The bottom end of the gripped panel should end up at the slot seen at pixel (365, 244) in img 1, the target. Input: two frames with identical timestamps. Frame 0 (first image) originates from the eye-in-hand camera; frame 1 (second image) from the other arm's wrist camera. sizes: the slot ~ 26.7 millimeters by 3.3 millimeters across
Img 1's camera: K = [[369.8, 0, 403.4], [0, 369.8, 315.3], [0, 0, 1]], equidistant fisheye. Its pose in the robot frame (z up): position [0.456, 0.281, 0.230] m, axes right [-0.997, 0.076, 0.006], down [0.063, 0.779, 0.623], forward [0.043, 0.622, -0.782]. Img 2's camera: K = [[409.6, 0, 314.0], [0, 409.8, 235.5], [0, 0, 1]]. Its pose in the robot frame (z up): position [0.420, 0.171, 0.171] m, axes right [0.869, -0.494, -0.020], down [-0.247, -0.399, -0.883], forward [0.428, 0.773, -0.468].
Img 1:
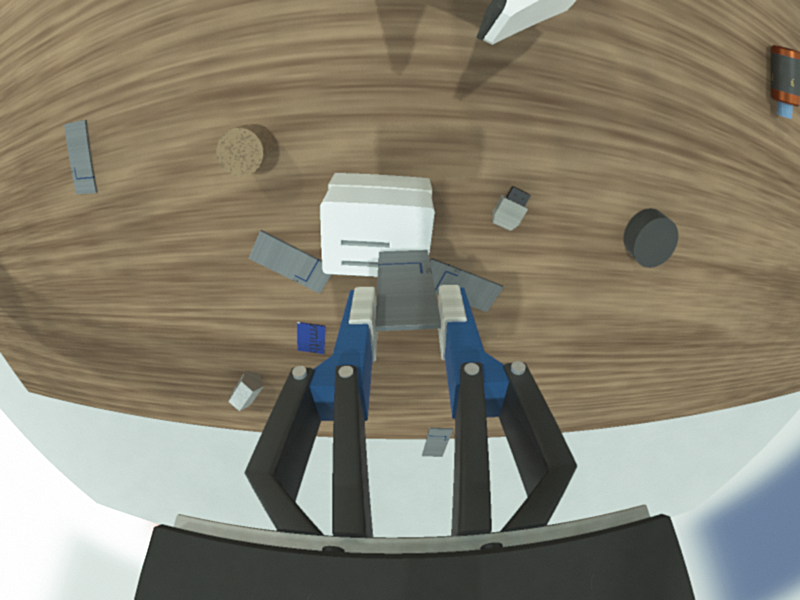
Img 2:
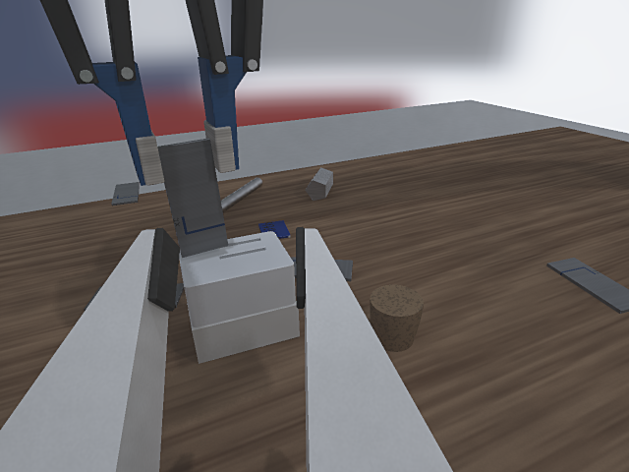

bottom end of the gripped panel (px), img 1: (403, 252)
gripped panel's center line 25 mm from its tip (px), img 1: (405, 277)
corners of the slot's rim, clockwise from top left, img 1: (340, 240), (390, 242), (389, 248), (340, 245)
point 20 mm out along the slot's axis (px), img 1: (361, 262)
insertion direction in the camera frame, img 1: [-0.01, -0.62, 0.78]
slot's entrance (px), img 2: (242, 252)
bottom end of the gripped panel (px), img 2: (205, 250)
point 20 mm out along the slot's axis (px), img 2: (239, 221)
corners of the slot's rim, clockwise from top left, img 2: (219, 255), (264, 246), (266, 249), (220, 258)
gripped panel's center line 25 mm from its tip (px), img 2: (197, 210)
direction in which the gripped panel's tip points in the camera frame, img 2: [0.05, 0.88, 0.48]
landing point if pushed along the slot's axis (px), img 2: (206, 259)
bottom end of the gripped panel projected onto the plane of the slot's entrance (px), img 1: (403, 247)

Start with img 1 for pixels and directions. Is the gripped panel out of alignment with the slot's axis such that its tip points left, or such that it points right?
left

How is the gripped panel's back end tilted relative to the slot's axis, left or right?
right

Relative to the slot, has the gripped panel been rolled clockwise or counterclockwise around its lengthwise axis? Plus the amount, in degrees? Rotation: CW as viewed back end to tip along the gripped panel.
6 deg counterclockwise

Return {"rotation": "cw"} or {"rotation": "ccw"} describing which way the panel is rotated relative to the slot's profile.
{"rotation": "ccw"}

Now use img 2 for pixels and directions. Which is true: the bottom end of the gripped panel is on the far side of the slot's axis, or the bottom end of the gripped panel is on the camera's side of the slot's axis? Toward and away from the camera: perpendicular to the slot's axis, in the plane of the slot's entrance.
camera's side

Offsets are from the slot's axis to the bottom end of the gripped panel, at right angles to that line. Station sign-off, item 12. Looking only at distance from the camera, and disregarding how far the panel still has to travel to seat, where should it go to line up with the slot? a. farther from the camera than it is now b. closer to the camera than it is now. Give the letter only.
a

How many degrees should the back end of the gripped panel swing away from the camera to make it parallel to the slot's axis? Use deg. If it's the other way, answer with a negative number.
0

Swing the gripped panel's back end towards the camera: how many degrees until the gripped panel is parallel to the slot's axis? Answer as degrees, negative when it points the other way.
0
